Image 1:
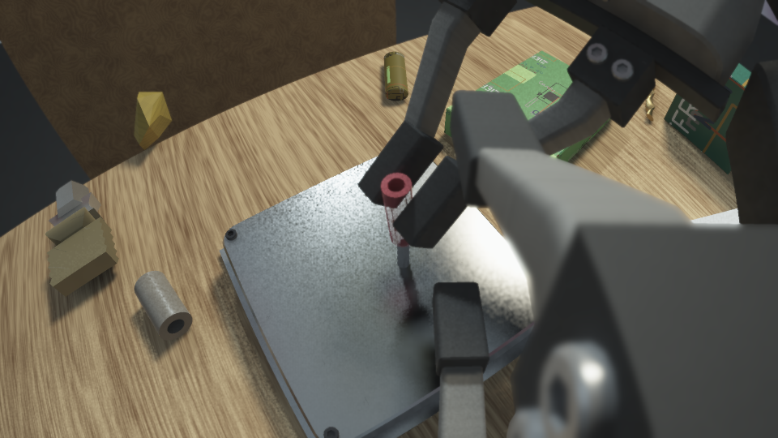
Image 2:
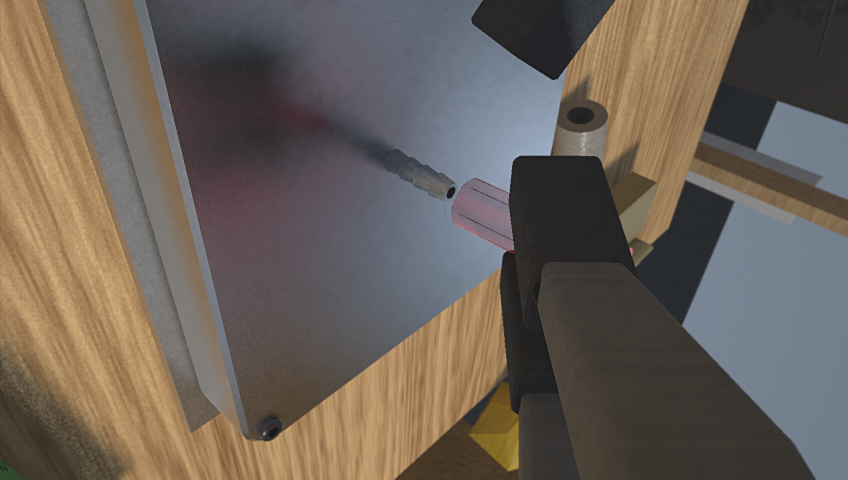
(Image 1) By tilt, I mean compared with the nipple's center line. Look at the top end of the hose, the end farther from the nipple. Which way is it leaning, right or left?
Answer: Left

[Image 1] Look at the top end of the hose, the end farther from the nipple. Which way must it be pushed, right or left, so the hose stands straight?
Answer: Right

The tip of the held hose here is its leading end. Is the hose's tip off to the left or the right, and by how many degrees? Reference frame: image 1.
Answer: The right, 4°

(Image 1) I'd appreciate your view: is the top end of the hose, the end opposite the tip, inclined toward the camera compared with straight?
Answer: Yes

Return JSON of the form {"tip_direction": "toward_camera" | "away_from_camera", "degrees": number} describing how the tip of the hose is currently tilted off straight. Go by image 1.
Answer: {"tip_direction": "away_from_camera", "degrees": 3}
